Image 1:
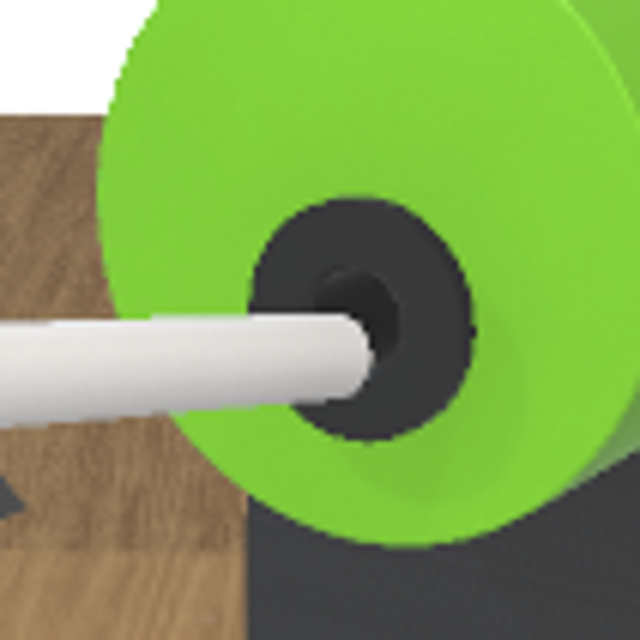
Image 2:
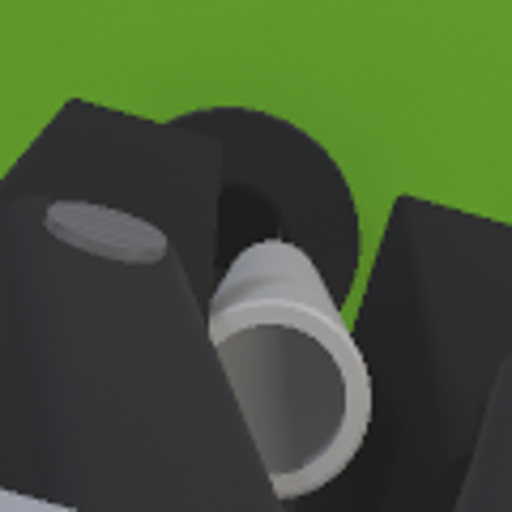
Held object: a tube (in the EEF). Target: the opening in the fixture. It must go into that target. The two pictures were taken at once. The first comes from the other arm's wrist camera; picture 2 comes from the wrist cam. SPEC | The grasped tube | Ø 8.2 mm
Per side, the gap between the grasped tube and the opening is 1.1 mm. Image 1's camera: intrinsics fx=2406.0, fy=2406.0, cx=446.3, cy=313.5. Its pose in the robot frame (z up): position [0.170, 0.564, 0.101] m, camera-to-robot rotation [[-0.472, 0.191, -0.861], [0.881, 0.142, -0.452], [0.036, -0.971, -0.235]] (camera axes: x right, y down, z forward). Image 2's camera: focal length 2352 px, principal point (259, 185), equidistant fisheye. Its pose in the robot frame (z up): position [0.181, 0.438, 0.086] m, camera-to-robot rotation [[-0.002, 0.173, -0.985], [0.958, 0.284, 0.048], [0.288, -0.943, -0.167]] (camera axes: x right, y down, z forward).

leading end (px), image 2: (272, 287)
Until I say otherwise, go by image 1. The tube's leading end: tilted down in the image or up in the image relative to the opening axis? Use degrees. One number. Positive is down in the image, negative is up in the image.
10.0
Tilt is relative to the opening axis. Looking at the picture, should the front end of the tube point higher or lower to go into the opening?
higher
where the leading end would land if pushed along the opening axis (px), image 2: (272, 261)
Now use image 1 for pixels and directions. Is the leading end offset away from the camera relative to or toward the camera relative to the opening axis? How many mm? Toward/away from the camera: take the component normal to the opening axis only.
3.9 mm toward
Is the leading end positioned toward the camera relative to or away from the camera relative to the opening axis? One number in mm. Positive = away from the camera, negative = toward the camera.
-3.9
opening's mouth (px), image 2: (226, 243)
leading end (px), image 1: (333, 356)
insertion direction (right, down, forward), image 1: [0.47, -0.19, 0.86]
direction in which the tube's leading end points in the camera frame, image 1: [0.51, -0.02, 0.86]
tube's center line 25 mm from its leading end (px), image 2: (272, 300)
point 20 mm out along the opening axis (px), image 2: (222, 290)
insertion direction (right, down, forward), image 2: [0.00, -0.17, 0.98]
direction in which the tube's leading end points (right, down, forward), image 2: [0.01, 0.00, 1.00]
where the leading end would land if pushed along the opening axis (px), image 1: (392, 332)
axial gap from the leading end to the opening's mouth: 11.3 mm
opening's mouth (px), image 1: (353, 322)
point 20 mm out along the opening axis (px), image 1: (243, 363)
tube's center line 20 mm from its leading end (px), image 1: (209, 363)
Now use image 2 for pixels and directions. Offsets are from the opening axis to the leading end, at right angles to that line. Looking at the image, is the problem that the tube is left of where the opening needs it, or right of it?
It's right of it.
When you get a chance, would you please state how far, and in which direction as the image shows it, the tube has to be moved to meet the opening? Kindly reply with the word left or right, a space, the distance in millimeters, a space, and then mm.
left 4.2 mm
